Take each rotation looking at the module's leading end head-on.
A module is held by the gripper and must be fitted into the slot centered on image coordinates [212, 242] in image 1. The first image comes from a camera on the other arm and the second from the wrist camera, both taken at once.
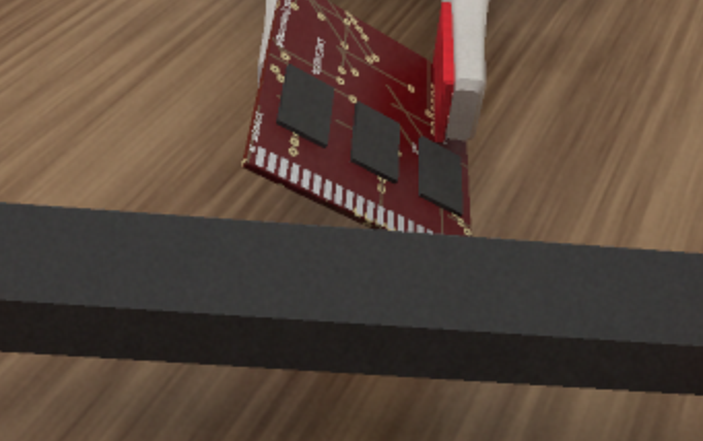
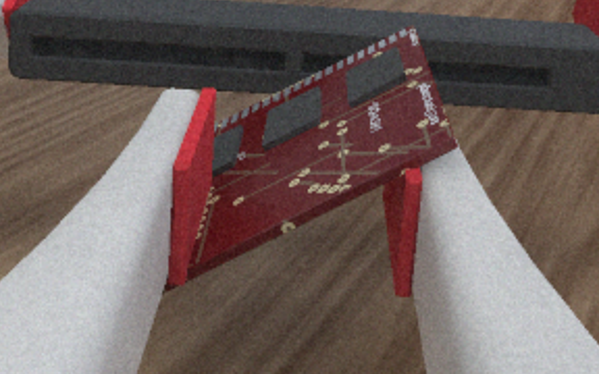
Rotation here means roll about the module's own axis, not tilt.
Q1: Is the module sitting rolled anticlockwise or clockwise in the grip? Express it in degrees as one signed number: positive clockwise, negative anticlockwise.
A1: 32

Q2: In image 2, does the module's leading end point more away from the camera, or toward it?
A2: Away
